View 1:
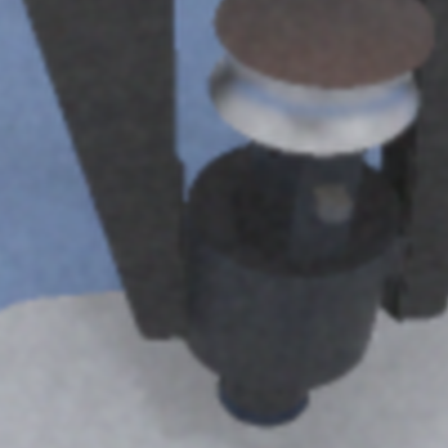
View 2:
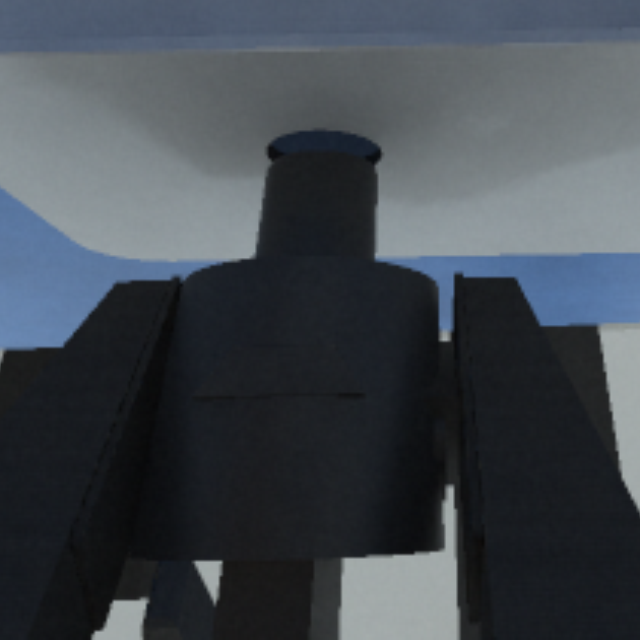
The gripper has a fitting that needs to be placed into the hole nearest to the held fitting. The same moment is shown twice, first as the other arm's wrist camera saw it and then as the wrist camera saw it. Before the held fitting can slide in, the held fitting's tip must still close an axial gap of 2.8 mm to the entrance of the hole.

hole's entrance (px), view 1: (263, 392)
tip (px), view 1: (264, 382)
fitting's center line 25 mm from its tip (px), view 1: (279, 294)
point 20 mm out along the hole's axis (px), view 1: (274, 324)
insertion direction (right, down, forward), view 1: [0.01, 0.60, 0.80]
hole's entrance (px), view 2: (324, 153)
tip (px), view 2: (323, 170)
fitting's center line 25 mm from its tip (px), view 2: (308, 346)
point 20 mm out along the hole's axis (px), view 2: (313, 285)
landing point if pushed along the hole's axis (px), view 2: (324, 153)
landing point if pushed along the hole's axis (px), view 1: (263, 392)
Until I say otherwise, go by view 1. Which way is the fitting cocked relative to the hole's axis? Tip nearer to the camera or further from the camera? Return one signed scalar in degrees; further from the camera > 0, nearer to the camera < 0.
0
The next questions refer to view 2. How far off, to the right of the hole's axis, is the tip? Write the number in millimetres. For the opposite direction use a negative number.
0.0
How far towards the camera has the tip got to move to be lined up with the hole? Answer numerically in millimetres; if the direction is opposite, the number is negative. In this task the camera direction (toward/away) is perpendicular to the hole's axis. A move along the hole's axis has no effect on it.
0.0
